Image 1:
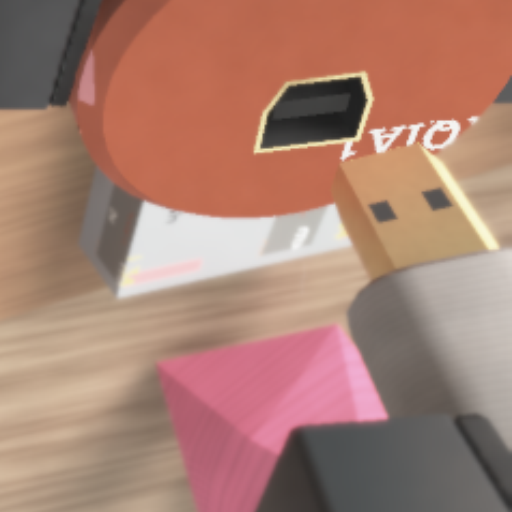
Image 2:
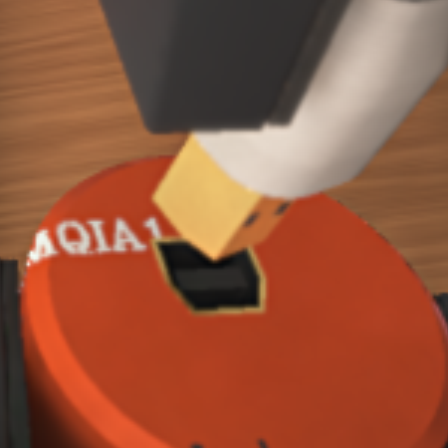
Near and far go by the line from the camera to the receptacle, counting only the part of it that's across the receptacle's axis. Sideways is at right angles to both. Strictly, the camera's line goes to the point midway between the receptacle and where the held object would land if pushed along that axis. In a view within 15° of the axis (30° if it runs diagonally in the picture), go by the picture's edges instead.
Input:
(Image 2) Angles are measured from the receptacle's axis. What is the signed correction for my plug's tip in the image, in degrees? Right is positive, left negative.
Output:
7°
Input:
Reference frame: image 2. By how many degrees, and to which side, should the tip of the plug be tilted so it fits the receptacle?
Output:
7° to the right
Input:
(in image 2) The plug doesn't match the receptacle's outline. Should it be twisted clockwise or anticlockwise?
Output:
clockwise
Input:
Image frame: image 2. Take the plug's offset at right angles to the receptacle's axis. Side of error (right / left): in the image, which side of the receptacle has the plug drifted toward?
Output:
Left
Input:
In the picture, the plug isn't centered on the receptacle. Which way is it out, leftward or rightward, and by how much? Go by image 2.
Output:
Leftward, 2.0 mm
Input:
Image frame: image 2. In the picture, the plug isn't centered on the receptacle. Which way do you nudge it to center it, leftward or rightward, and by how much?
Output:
Rightward, 2.0 mm
